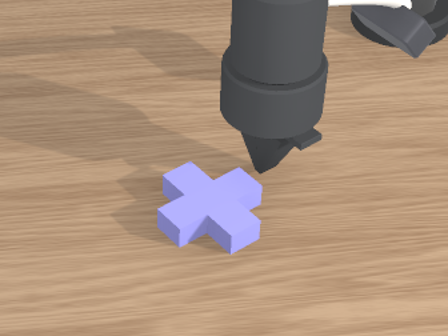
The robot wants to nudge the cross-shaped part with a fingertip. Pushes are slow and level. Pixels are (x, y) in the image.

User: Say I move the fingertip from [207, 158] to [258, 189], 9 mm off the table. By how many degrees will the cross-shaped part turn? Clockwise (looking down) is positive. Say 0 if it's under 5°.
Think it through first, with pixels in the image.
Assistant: In the image, it goes mostly right.
The center of mass is at [210, 206].
The push's line passes above the center of mass.
Pushing right, above the center of mass, turns it clockwise.
Answer: 30
